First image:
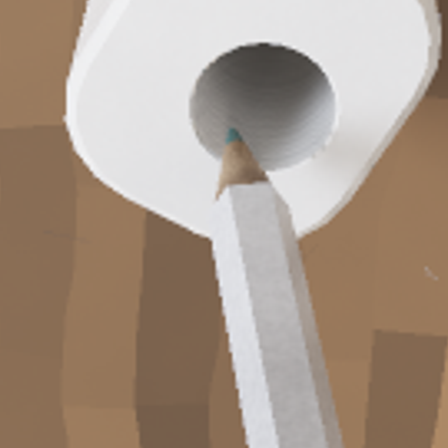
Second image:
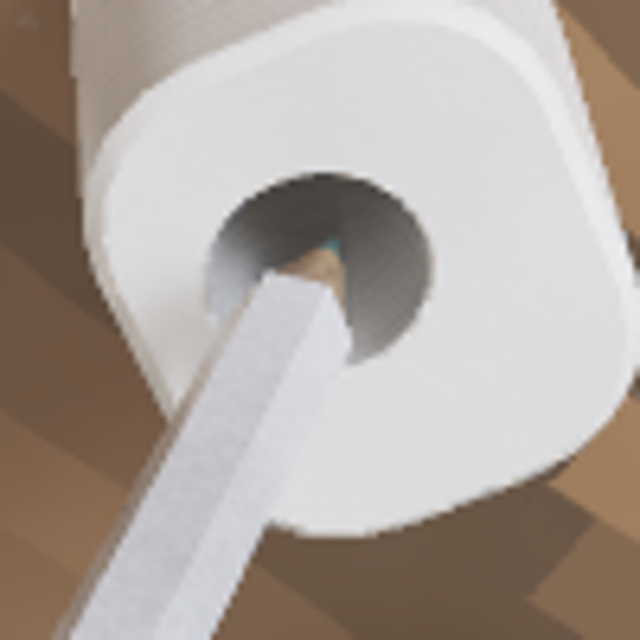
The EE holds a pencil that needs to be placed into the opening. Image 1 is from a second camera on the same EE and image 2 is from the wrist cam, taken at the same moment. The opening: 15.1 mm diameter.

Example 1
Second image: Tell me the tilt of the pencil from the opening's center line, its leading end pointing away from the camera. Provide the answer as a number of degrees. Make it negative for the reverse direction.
4
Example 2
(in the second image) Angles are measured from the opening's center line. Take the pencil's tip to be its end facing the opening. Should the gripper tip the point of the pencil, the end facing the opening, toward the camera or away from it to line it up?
Toward the camera
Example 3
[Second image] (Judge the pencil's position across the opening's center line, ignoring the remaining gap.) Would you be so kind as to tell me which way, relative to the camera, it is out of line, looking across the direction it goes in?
Toward the camera
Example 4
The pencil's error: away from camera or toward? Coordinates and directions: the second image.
Toward the camera.
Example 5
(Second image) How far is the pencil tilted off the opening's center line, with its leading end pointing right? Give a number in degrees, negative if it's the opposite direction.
17
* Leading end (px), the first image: (232, 130)
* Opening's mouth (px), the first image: (264, 109)
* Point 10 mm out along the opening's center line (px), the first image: (262, 154)
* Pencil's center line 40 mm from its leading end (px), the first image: (292, 426)
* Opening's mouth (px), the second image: (317, 278)
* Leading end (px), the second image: (333, 244)
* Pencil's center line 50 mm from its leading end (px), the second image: (131, 637)
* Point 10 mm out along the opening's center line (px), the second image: (329, 350)
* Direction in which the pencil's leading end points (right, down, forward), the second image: [0.32, -0.56, 0.76]
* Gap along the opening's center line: 2 mm
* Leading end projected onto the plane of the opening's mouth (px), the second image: (330, 230)
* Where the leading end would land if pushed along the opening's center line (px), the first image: (232, 121)
